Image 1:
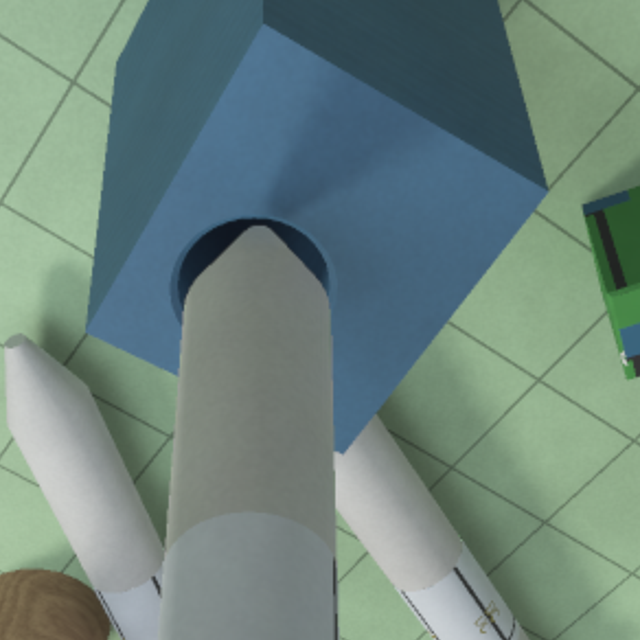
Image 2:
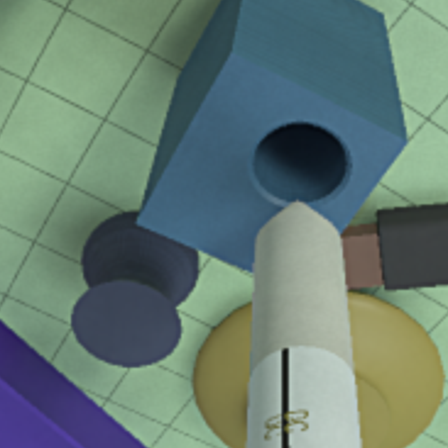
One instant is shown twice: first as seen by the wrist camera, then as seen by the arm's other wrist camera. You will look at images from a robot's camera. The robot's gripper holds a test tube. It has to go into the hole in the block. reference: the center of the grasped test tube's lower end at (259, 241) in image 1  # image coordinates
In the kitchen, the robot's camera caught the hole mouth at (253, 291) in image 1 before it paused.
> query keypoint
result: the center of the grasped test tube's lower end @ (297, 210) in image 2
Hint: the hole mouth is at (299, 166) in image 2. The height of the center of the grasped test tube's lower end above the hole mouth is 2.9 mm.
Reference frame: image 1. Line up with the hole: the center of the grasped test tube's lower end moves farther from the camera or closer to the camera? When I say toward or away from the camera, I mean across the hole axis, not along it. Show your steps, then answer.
Image 1: tip at (259, 241), hole at (253, 291)
Image 2: tip at (297, 210), hole at (299, 166)
Let g be the gap along the axis, d the offset away from image 1's camera, and s the offset to the right in image 1
s ≈ 0.7 mm
In image 1 it looks -5.6 mm out along the axis: 0.53 g + 0.85 d = -5.6
In image 2 it looks 8.9 mm out along the axis: 0.49 g - 0.87 d + 0.04 s = 8.9
Solving: g = 3.0 mm, d = -8.5 mm
Final answer: Farther
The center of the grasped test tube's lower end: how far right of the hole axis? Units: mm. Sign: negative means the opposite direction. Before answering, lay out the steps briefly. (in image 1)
Tip at (259, 241), hole at (253, 291)
Gap along the axis ≈ 2.9 mm
Pushed straight in, it lands at (258, 227)
Its miss has a component of 6.2 px right
Scale that way ≈ 8.38 px/mm
Offset = 6.2 / 8.38 = 0.7 mm
Final answer: 0.7
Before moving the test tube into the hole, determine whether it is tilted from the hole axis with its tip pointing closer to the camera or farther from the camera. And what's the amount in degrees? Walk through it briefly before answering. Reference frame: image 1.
Tip at (259, 241)
50 mm back along its center line: (251, 542)
If it were straight, that would be at (264, 524)
The difference has a component of 17.6 px farther from the camera
At about 8.06 px/mm, that's 17.6 / 8.06 = 2.2 mm
Its tail end leans asin(2.2 / 50) = 3° that way, so its tip points closer to the camera
Final answer: Closer, 3 deg
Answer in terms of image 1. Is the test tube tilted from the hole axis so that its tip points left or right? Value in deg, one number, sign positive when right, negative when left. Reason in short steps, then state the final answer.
Tip at (259, 241)
50 mm back along its center line: (251, 542)
If it were straight, that would be at (264, 524)
The difference has a component of 13.6 px left
At about 10.57 px/mm, that's 13.6 / 10.57 = 1.3 mm
Its tail end leans asin(1.3 / 50) = 1° that way, so its tip points right
Final answer: 1
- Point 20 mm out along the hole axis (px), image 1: (255, 390)
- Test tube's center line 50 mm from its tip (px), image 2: (301, 368)
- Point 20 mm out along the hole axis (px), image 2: (298, 220)
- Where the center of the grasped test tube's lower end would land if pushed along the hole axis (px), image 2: (297, 202)
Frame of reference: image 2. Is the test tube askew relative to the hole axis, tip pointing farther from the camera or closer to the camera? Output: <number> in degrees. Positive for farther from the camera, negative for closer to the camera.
3
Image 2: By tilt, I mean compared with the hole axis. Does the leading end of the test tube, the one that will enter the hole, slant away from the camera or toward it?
away
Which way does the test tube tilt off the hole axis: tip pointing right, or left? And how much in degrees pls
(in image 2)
Left, 1 deg
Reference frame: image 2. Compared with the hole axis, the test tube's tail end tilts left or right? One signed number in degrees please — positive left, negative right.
-1
